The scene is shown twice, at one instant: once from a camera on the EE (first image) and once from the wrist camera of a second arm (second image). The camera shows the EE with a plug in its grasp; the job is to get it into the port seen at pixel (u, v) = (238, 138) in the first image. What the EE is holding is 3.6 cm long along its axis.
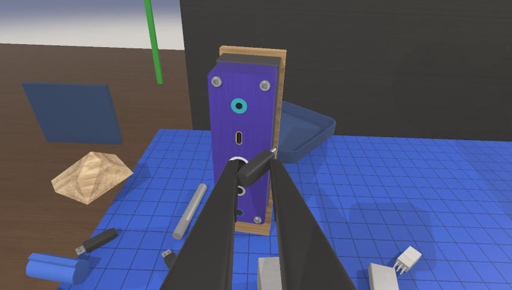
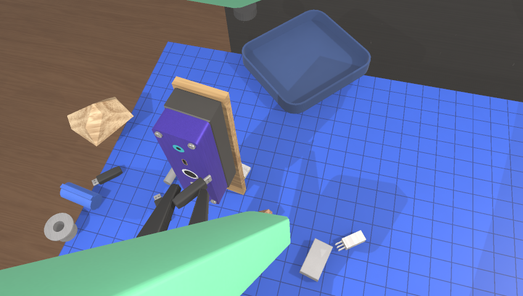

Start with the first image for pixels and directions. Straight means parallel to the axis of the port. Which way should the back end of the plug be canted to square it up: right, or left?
It should be canted right.
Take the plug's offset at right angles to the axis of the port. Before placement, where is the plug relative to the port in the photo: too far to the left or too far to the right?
It's too far to the right.
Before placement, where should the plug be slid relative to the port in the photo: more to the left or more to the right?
It should be slid more to the left.
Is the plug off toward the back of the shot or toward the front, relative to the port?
Toward the back
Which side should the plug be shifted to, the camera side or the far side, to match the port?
The camera side, 3 mm.
